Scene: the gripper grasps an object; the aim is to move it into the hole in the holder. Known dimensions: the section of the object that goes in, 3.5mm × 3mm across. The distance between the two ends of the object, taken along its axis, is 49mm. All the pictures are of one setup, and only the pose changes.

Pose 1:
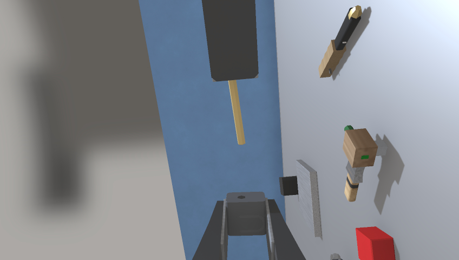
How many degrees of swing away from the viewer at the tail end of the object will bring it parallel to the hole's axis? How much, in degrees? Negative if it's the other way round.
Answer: 10
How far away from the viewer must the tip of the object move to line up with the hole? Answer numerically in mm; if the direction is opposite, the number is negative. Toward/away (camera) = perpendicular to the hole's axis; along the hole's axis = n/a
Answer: 1
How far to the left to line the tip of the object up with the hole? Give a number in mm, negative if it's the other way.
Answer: 1
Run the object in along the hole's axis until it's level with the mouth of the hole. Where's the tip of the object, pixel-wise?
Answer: (243, 197)

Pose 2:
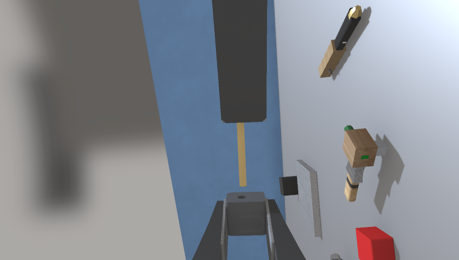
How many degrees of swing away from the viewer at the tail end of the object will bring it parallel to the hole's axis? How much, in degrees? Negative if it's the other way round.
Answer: 0
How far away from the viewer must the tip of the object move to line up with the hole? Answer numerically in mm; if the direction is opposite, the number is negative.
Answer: 6
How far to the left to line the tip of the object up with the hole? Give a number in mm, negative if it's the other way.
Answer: 1
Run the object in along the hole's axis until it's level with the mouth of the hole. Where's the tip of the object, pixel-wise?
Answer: (243, 202)

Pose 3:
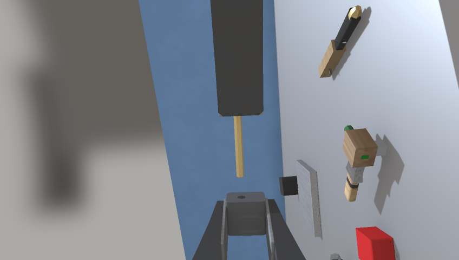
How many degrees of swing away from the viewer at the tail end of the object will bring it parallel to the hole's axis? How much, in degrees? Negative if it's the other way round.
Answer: 6
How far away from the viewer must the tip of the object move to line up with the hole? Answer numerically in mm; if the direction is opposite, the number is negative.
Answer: 0
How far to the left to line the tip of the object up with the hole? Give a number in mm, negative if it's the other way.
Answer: 0
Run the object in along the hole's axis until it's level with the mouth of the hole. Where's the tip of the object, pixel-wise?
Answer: (241, 197)

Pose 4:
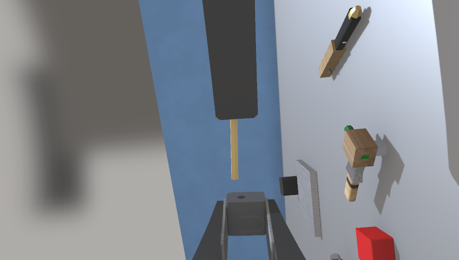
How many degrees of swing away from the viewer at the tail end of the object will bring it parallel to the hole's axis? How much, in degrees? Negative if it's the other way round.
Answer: -3
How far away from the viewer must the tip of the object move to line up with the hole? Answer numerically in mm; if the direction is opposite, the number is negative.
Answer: 0
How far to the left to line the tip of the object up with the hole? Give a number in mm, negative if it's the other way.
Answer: -3
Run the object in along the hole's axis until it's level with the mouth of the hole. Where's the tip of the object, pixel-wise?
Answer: (235, 197)

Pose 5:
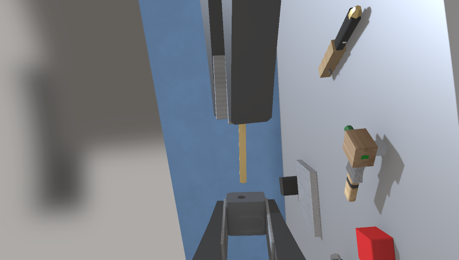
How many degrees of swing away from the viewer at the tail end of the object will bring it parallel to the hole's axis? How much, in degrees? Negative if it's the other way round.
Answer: 6
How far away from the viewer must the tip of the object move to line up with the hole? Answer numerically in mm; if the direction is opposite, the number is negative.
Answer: 0
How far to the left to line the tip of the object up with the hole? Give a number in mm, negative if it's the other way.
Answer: 1
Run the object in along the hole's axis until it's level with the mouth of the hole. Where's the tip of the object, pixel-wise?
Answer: (243, 196)

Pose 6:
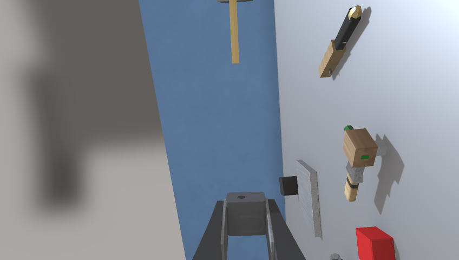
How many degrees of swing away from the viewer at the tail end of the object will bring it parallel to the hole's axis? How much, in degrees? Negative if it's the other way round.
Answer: 0
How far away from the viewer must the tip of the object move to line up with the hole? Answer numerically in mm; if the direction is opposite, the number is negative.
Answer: 0
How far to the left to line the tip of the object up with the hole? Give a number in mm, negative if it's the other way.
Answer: 0
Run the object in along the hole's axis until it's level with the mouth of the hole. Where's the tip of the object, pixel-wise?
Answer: (241, 197)

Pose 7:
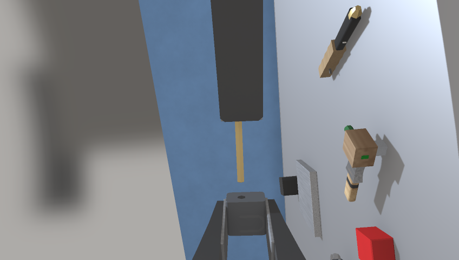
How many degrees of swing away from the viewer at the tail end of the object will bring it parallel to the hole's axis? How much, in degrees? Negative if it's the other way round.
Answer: 0
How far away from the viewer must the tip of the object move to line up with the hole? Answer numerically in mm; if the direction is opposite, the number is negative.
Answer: 0
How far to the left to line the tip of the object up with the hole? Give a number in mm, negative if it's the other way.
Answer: 0
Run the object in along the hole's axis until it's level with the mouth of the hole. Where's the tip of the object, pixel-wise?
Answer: (241, 197)

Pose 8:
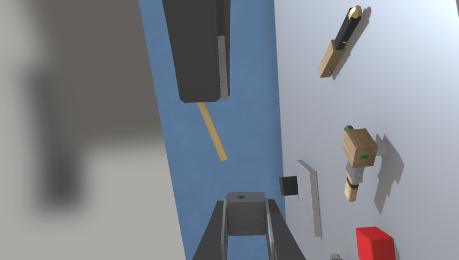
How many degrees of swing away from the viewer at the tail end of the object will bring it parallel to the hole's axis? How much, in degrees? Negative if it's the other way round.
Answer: -8
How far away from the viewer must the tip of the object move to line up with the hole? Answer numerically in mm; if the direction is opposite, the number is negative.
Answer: -2
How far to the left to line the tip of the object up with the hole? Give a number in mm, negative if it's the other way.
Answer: -7
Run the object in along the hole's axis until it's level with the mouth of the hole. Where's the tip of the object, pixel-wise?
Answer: (226, 196)
